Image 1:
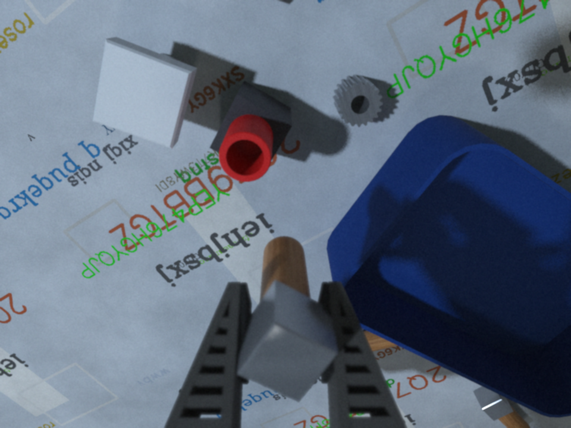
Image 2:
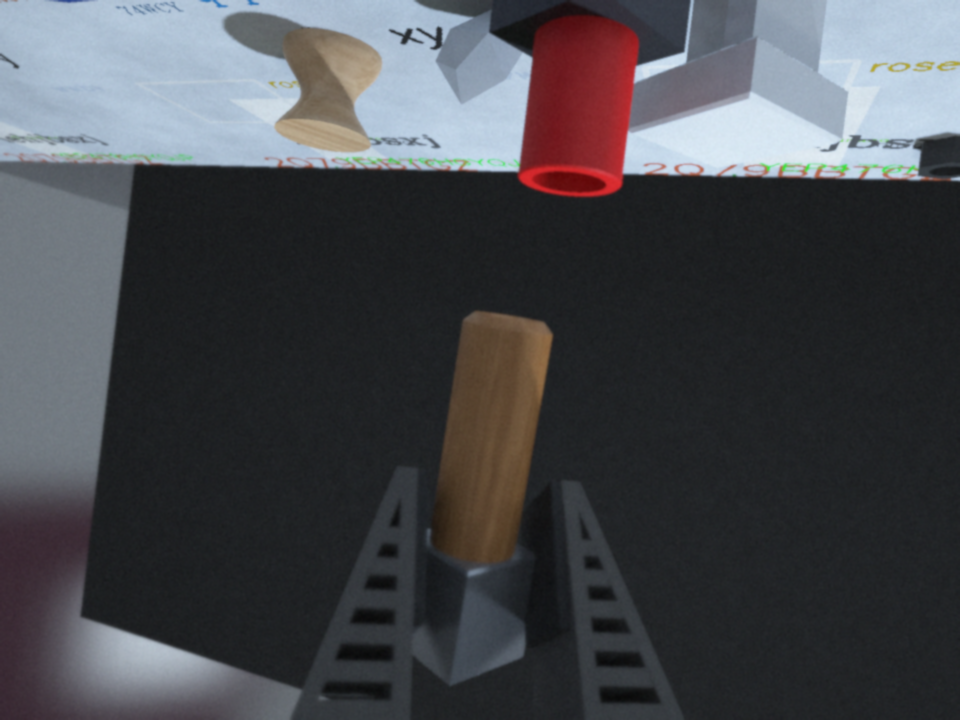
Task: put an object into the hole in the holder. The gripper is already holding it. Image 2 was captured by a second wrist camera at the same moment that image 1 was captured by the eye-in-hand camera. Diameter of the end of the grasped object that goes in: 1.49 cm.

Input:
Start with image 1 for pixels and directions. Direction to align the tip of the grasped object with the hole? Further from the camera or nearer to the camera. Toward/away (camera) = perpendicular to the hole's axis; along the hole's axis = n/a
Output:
Nearer
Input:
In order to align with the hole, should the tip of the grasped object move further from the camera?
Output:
No
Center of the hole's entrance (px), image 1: (245, 158)
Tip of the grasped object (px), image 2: (509, 317)
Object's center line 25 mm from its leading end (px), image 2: (485, 463)
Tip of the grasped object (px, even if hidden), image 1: (283, 252)
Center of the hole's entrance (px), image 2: (569, 182)
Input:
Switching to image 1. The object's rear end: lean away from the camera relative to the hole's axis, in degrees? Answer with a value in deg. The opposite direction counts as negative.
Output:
-7
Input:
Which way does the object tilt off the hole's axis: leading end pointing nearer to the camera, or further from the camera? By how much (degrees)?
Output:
7° further
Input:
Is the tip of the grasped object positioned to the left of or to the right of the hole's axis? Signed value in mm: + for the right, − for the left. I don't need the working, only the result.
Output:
18.4
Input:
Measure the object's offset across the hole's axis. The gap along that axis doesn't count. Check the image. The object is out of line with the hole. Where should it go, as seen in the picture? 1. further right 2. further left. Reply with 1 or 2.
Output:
2
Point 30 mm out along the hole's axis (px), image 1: (237, 187)
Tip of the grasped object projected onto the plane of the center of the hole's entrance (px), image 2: (532, 129)
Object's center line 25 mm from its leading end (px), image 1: (284, 288)
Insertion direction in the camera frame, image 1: [0.00, -0.47, 0.89]
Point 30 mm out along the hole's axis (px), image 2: (551, 326)
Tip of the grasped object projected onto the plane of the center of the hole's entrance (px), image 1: (283, 213)
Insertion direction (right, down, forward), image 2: [0.12, -0.99, 0.00]
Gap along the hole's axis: 31.1 mm
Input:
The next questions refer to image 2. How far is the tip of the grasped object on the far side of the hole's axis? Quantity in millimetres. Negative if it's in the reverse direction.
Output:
-28.9
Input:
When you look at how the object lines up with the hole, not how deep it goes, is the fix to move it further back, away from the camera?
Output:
Yes
